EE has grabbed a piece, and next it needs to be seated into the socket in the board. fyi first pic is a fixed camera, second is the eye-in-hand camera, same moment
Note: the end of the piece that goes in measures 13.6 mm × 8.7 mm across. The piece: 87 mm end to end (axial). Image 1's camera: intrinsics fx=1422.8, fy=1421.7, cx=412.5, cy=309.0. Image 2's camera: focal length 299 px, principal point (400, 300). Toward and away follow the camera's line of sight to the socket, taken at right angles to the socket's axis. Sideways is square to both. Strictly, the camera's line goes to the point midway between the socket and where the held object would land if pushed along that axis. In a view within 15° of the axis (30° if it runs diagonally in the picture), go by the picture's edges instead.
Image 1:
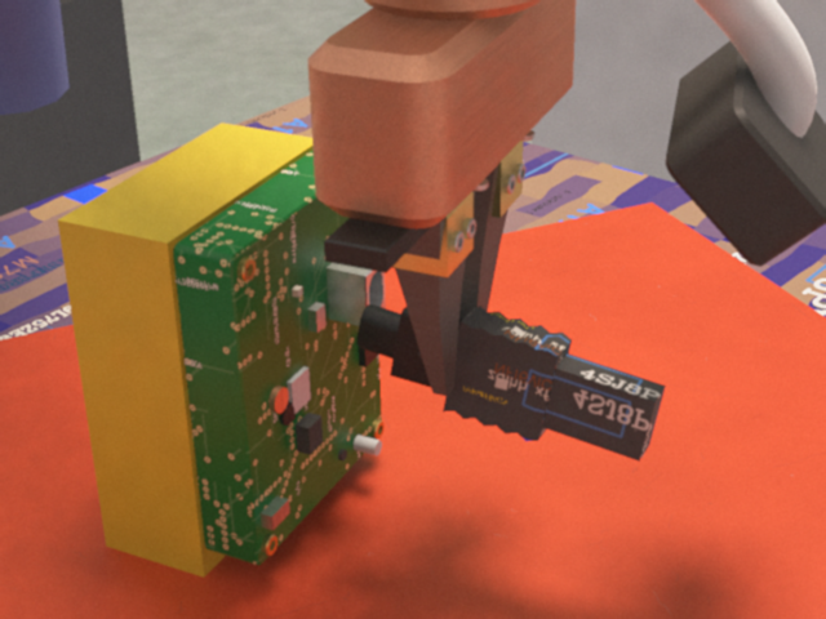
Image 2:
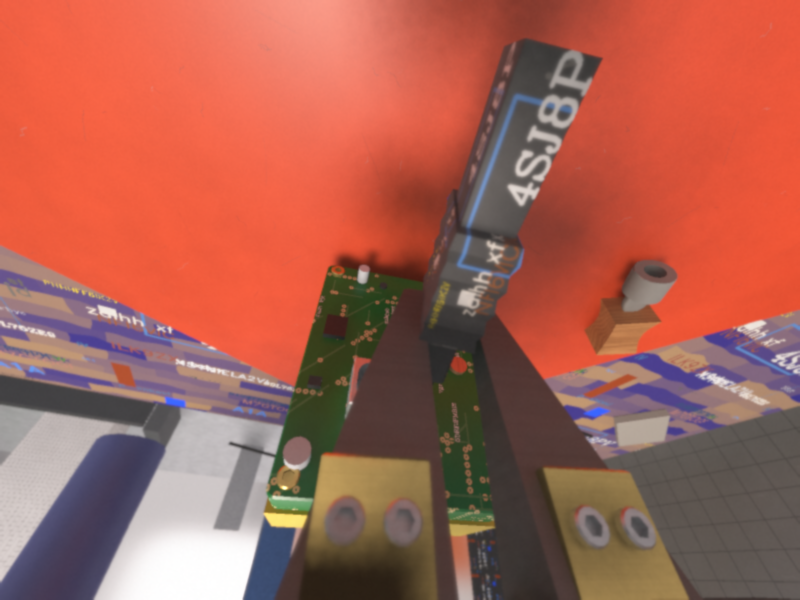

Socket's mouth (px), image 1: (376, 293)
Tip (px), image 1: (364, 325)
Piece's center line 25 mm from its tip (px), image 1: (443, 352)
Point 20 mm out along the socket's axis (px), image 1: (437, 306)
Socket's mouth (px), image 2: (370, 380)
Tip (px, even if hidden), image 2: (420, 376)
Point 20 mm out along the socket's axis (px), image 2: (381, 348)
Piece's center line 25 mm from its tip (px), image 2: (440, 323)
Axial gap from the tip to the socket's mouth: 5 mm
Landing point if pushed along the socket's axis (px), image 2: (416, 382)
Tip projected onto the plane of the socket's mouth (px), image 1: (350, 322)

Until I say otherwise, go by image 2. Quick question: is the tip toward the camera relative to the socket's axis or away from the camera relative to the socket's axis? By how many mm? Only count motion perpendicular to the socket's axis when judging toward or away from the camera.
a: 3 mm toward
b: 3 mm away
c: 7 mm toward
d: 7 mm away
d

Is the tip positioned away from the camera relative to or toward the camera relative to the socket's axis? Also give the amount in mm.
Away, 7 mm

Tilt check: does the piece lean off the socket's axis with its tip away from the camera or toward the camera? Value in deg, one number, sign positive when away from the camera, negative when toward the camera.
-7

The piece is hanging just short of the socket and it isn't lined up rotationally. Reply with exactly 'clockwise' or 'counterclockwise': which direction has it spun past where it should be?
clockwise

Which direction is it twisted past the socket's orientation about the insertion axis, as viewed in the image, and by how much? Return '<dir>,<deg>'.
clockwise,7

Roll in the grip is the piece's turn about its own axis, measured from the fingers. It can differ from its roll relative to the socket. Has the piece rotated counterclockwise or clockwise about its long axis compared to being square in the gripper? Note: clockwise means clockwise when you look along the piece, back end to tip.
Clockwise

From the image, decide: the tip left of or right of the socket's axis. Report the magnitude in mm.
Right, 15 mm

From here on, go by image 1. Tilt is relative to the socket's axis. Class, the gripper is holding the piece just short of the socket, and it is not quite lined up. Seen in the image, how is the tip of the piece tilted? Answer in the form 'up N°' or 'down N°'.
up 6°

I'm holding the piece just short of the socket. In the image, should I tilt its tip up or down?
Down
